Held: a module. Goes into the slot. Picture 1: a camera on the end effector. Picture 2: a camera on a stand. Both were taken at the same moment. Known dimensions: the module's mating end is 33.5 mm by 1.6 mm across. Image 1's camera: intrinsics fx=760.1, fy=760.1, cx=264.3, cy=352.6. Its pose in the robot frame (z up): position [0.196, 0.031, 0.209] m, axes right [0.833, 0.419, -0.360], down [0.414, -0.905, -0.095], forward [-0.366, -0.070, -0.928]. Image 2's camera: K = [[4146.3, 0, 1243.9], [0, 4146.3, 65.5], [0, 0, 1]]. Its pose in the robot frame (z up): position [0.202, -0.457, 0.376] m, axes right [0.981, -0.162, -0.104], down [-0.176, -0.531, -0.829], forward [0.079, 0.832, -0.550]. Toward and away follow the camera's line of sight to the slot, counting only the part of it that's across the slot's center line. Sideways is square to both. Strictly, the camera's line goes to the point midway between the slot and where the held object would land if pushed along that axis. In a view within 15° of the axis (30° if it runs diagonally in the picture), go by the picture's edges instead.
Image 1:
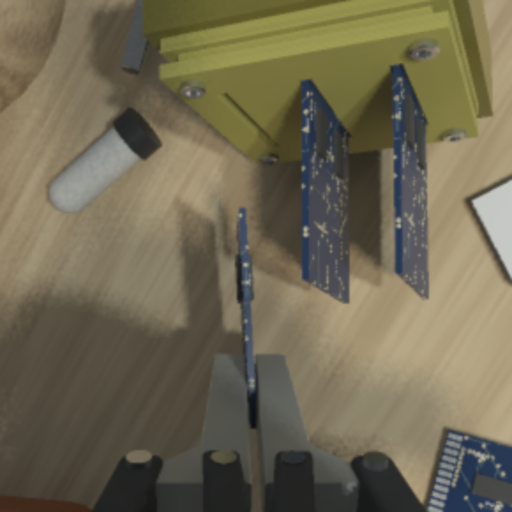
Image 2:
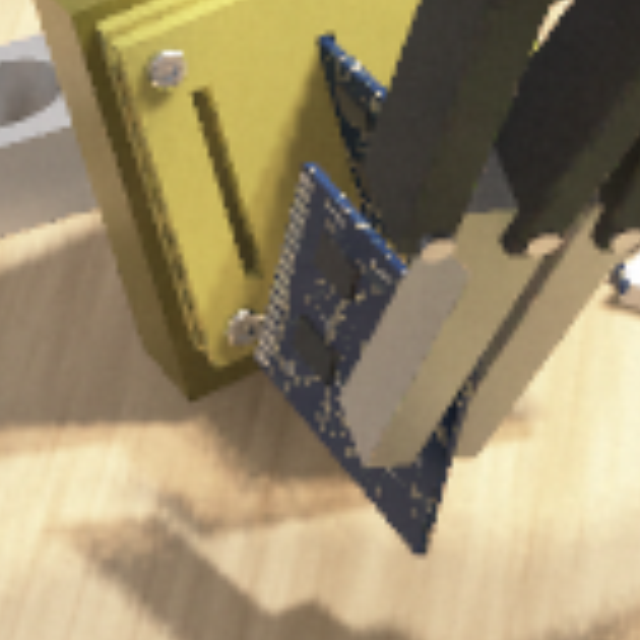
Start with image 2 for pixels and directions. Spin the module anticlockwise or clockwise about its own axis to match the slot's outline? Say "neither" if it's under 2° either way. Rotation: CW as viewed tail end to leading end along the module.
anticlockwise

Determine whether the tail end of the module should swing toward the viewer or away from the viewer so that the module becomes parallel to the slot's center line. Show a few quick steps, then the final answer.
Leading end at (283,260)
50 mm back along its center line: (449,456)
If it were straight, that would be at (437,420)
The difference has a component of 36.9 px away from the viewer
At about 5.68 px/mm, that's 36.9 / 5.68 = 6.5 mm
Its tail end leans asin(6.5 / 50) = 7° that way, so its leading end points toward the viewer
Answer: toward

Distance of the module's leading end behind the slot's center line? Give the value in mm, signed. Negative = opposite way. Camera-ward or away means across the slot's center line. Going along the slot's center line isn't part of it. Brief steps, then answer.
Image 2: leading end at (283,260), slot at (228,185)
Image 1: leading end at (240,218), slot at (249,122)
Let g be the gap along the axis, d the offset away from image 2's camera, and s the offset to the right in image 2
s ≈ -1.9 mm
In image 2 it looks 13.1 mm out along the axis: 0.58 g + 0.82 d = 13.1
In image 1 it looks 22.7 mm out along the axis: 0.92 g + 0.27 d - 0.27 s = 22.7
Solving: g = 24.5 mm, d = -1.4 mm
Answer: -1.4
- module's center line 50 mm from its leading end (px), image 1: (251,420)
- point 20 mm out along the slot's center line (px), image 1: (249,200)
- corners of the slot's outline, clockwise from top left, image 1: (214,94), (226,92), (279,146), (269,147)
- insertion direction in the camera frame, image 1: [0.01, -1.00, 0.10]
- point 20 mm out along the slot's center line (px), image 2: (284,243)
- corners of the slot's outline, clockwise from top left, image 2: (190,92), (209,84), (265,276), (247,284)
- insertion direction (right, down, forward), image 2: [-0.58, -0.40, 0.71]
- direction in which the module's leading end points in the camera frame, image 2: [-0.60, -0.50, 0.62]
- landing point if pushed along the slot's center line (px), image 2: (214,189)
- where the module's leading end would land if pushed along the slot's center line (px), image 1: (241,123)
